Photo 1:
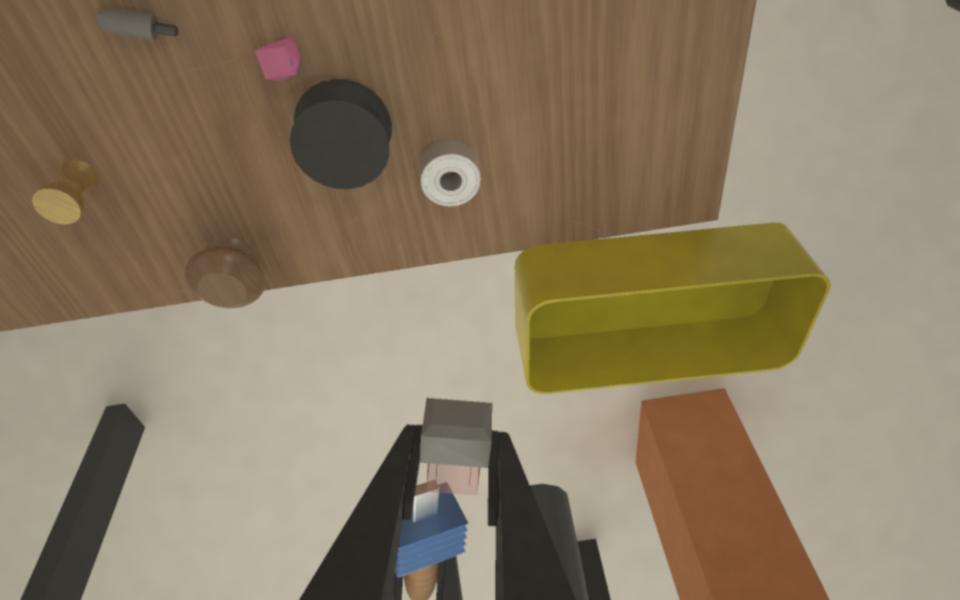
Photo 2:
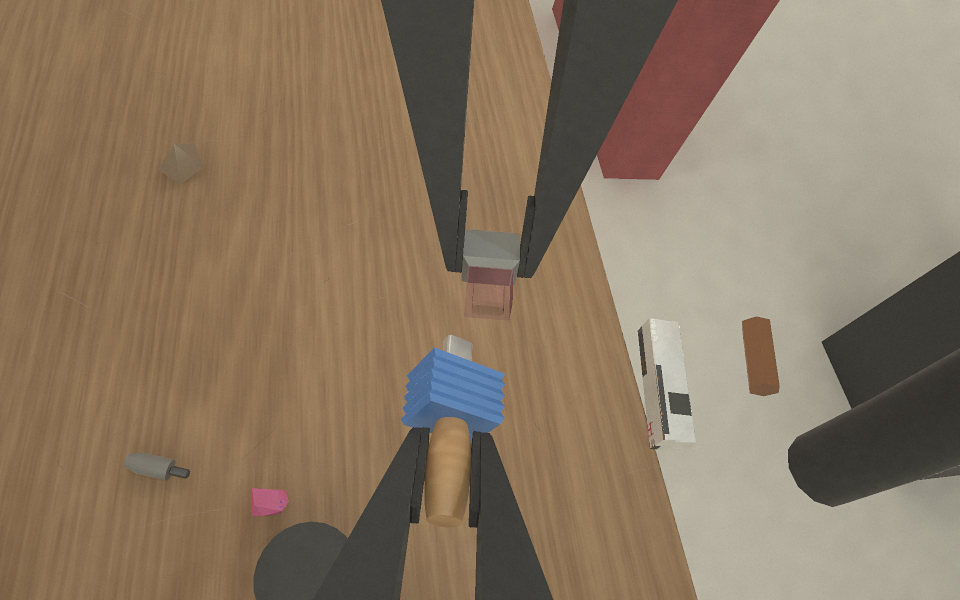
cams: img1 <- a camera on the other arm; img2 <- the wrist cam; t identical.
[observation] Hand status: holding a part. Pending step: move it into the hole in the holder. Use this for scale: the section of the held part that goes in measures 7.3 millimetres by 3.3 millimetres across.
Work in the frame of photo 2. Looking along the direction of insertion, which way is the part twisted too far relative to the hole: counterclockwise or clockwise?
clockwise
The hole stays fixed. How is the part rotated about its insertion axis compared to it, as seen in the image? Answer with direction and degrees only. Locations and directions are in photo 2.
clockwise 27 degrees
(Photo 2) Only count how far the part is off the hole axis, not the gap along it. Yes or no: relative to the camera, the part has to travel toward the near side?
Yes
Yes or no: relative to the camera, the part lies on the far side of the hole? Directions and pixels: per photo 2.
Yes
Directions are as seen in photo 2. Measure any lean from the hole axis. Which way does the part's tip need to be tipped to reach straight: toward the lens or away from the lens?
Toward the lens, by 5°.
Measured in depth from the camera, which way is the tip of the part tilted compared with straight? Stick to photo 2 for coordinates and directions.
Away from the camera
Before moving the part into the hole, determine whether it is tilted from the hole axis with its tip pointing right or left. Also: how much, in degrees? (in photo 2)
0 deg
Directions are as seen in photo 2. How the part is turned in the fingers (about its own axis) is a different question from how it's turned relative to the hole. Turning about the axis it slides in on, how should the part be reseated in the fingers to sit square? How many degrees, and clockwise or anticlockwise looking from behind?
27 degrees anticlockwise
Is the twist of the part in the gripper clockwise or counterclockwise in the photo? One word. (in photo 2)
clockwise
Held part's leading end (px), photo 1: [424, 487]
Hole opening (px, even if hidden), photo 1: [452, 479]
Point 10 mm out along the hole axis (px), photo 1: [450, 503]
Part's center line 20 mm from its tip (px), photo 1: [422, 536]
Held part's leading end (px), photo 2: [458, 341]
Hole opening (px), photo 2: [487, 310]
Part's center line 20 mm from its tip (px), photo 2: [452, 410]
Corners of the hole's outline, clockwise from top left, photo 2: [472, 304], [504, 307], [502, 316], [471, 313]
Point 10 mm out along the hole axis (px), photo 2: [486, 343]
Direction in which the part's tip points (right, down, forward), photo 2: [0.04, -0.77, 0.64]
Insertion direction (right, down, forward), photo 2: [0.05, -0.82, 0.57]
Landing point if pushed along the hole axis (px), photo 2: [460, 314]
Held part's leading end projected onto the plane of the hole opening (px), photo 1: [425, 467]
